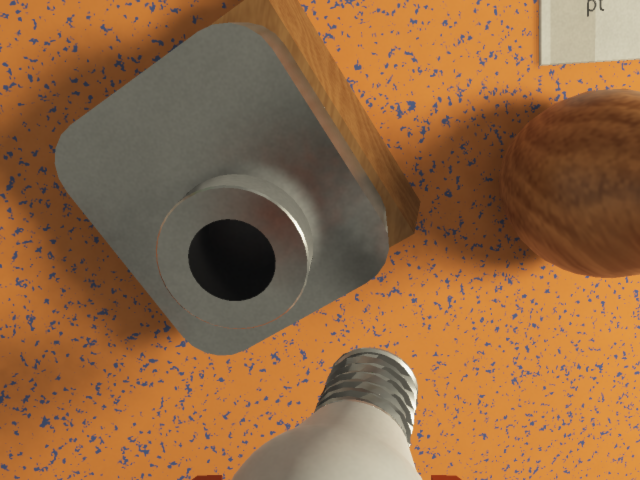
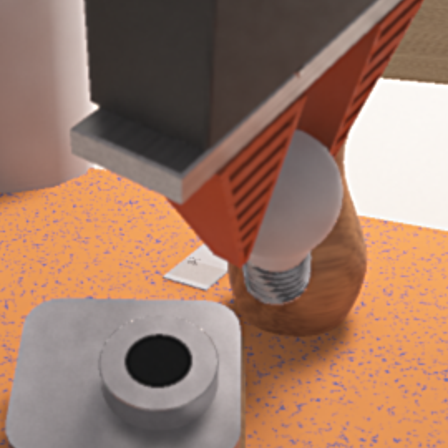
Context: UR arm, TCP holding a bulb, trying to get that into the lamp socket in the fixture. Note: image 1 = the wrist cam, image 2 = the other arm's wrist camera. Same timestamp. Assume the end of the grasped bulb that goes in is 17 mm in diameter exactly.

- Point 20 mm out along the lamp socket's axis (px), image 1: x=207, y=305
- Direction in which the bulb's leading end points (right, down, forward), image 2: [0.14, 0.50, 0.86]
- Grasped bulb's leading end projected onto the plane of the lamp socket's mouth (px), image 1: x=373, y=340
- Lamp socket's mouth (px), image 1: x=231, y=261
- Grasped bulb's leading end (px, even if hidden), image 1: x=374, y=384

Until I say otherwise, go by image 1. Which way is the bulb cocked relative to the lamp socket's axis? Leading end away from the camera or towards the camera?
Towards

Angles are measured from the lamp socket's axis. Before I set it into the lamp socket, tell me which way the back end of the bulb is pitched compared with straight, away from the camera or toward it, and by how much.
Away from the camera by 4°
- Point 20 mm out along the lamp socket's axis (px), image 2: x=156, y=311

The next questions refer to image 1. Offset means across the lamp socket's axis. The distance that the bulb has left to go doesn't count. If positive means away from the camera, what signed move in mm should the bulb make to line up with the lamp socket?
-10.7 mm
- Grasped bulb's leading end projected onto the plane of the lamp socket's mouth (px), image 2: x=272, y=318
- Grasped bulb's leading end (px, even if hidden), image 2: x=276, y=278
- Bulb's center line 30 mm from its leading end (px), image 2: x=275, y=209
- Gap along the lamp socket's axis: 16.2 mm
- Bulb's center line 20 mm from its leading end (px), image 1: x=351, y=458

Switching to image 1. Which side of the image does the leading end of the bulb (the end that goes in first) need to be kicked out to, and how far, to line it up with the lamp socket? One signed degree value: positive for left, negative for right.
10°
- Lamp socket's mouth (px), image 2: x=158, y=360
